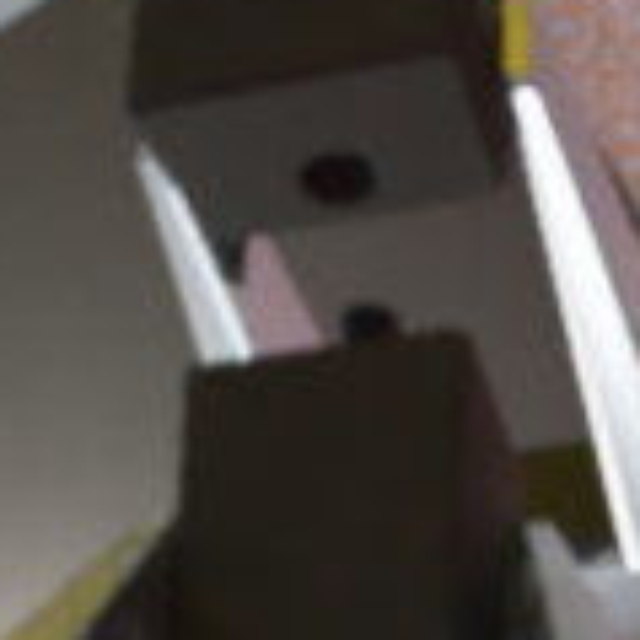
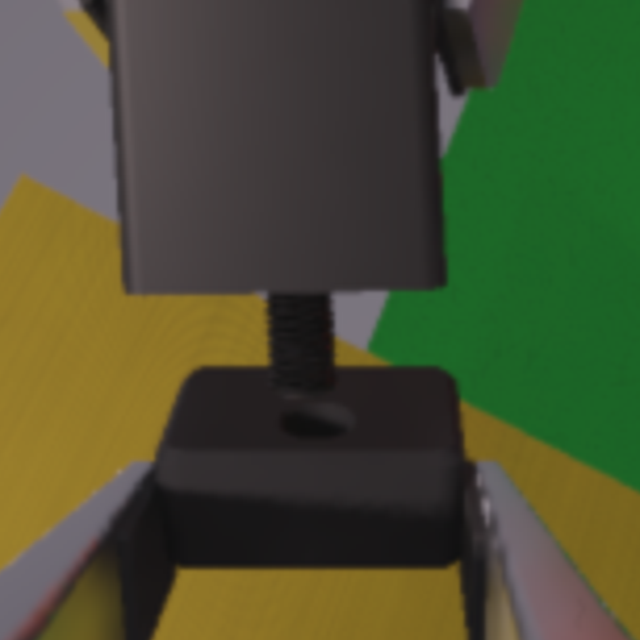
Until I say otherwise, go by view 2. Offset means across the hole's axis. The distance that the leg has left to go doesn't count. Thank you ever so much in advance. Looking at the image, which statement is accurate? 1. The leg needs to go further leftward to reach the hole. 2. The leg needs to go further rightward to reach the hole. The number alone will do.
2
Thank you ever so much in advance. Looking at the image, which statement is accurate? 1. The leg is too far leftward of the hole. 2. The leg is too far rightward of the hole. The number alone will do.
1
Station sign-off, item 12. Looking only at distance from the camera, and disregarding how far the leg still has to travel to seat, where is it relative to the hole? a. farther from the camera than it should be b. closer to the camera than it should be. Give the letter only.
b
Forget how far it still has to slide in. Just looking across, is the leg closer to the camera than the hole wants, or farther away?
closer
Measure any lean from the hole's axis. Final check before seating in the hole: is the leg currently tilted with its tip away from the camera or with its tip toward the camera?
It is tilted with its tip 6° toward the camera.
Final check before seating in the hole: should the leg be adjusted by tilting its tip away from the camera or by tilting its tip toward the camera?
It should be adjusted by tilting its tip 6° away from the camera.
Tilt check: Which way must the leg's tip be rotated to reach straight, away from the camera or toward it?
The tip must be rotated 6° away from the camera.
